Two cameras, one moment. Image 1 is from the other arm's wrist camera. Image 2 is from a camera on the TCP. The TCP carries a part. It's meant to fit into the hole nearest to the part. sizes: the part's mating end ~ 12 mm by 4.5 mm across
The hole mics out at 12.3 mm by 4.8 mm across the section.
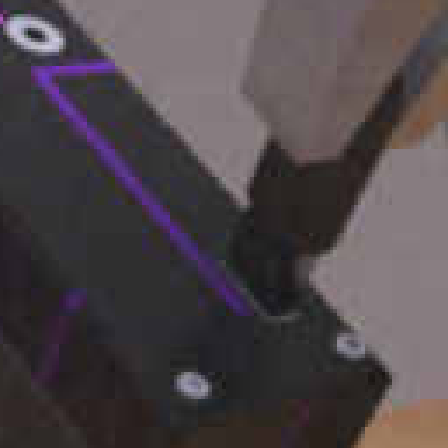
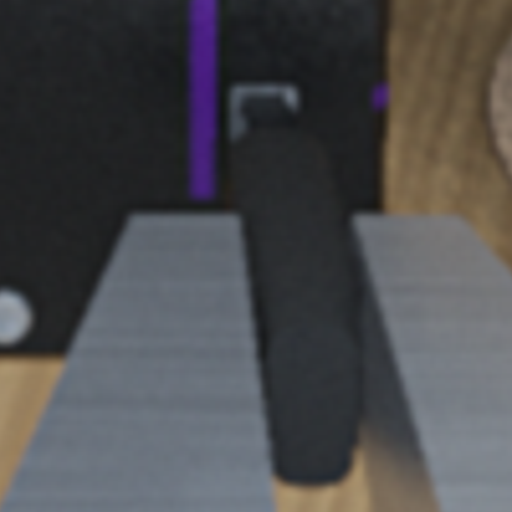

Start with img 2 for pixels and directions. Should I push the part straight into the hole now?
Yes. It's lined up and straight, so guide it straight in.
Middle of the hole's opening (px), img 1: [256, 288]
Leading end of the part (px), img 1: [257, 287]
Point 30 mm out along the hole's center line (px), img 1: [340, 112]
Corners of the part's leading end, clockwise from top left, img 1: [220, 262], [244, 257], [293, 313], [269, 318]
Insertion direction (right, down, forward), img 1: [-0.34, 0.65, 0.68]
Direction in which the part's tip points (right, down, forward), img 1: [-0.34, 0.65, 0.68]
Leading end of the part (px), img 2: [262, 156]
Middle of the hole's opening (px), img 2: [262, 156]
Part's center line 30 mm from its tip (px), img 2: [296, 329]
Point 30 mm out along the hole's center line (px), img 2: [296, 328]
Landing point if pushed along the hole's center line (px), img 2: [262, 155]
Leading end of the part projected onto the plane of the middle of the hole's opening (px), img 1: [256, 288]
